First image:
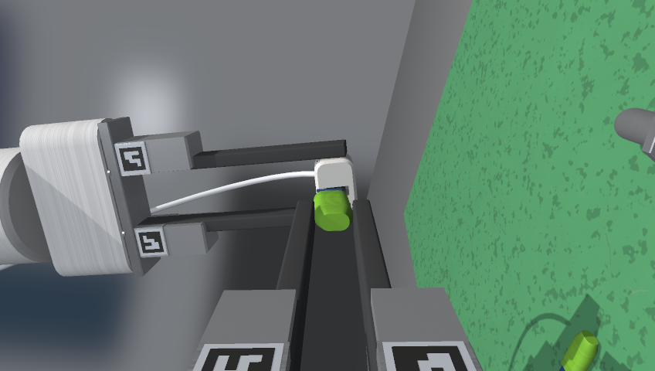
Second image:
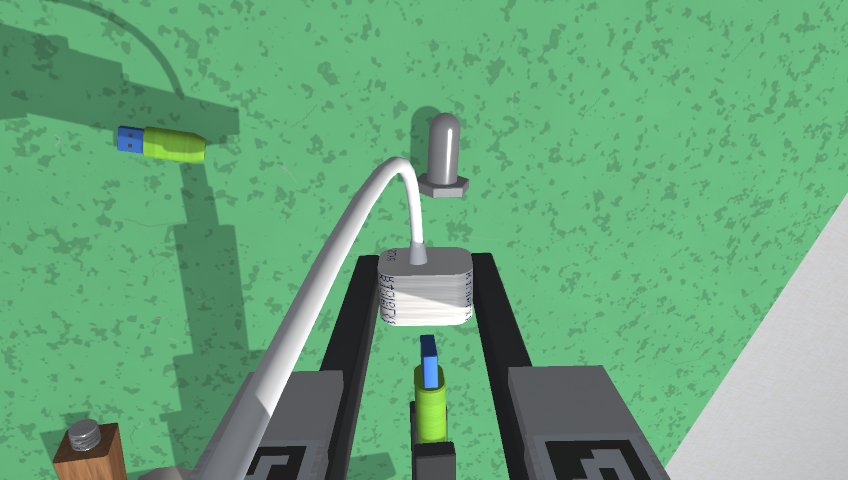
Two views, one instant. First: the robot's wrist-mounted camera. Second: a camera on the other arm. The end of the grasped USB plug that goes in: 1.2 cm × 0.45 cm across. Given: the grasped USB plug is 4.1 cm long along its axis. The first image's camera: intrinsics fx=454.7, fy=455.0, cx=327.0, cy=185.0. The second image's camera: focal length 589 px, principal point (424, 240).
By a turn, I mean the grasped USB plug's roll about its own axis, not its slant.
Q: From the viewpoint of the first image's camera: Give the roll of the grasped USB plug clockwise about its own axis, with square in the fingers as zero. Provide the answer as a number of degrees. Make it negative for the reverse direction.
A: 0
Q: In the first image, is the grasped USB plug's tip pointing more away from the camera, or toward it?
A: Away
